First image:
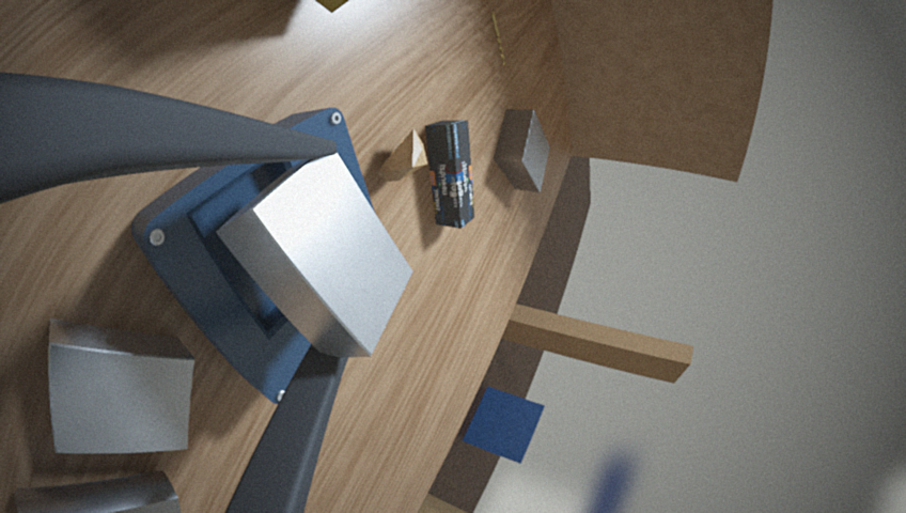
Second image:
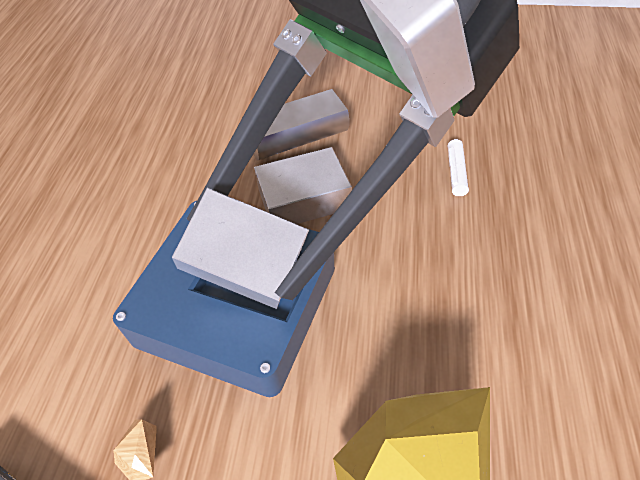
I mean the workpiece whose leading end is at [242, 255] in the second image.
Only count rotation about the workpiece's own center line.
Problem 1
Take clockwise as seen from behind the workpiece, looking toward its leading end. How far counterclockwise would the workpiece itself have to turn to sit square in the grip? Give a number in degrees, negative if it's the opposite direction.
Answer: -22
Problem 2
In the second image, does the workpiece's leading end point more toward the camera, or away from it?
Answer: Away
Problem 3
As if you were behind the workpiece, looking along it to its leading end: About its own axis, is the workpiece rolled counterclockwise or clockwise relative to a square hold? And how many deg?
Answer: 22° counterclockwise
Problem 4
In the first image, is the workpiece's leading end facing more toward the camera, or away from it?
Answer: Away
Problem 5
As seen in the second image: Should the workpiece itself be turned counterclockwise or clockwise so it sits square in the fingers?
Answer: Clockwise
